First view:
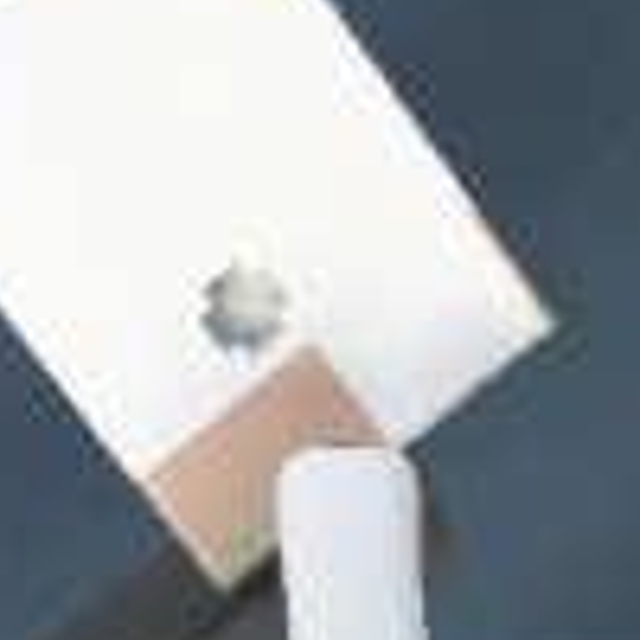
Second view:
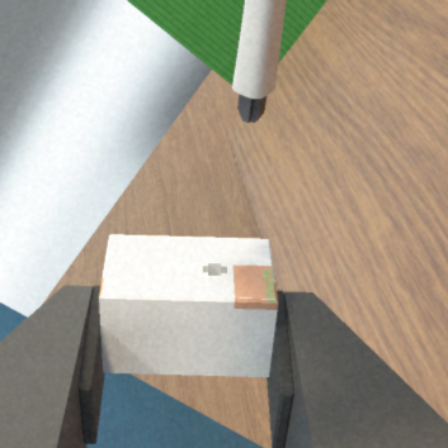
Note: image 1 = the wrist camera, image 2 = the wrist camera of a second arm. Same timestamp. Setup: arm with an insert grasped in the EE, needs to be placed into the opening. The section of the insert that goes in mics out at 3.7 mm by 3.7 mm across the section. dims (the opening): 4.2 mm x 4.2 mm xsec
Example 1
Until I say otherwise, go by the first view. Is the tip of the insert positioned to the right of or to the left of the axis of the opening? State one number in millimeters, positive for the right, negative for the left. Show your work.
Tip at (344, 475), opening at (244, 309)
Gap along the axis ≈ 26.0 mm
Pushed straight in, it lands at (287, 378)
Its miss has a component of 43.4 px to the right
Scale that way ≈ 20.26 px/mm
Offset = 43.4 / 20.26 = 2.1 mm
=> 2.1
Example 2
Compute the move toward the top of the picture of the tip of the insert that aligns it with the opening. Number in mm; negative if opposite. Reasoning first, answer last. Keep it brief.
Tip at (344, 475), opening at (244, 309)
Gap along the axis ≈ 26.0 mm
Pushed straight in, it lands at (287, 378)
Its miss has a component of 69.3 px toward the bottom of the picture
Scale that way ≈ 21.05 px/mm
Offset = 69.3 / 21.05 = 3.3 mm
=> 3.3
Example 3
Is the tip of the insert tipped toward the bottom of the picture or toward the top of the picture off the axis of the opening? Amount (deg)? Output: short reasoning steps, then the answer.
Tip at (344, 475)
20 mm back along its center line: (356, 627)
If it were straight, that would be at (400, 568)
The difference has a component of 59.8 px toward the bottom of the picture
At about 25.66 px/mm, that's 59.8 / 25.66 = 2.3 mm
Its back end leans asin(2.3 / 20) = 7° that way, so its tip points toward the top of the picture
=> 7 degrees up
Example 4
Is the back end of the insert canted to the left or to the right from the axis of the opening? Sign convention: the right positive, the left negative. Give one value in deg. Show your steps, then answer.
Tip at (344, 475)
20 mm back along its center line: (356, 627)
If it were straight, that would be at (400, 568)
The difference has a component of 41.8 px to the left
At about 25.31 px/mm, that's 41.8 / 25.31 = 1.7 mm
Its back end leans asin(1.7 / 20) = 5° that way, so its tip points to the right
=> -5
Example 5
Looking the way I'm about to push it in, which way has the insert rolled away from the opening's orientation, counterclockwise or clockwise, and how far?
Clockwise, 35°.
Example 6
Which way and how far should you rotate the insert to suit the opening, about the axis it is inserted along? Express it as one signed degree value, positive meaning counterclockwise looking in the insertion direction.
+35°
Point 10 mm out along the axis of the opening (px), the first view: (263, 340)
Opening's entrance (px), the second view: (214, 269)
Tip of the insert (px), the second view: (249, 119)
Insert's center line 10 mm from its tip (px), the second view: (258, 51)
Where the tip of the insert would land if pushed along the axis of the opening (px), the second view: (237, 271)
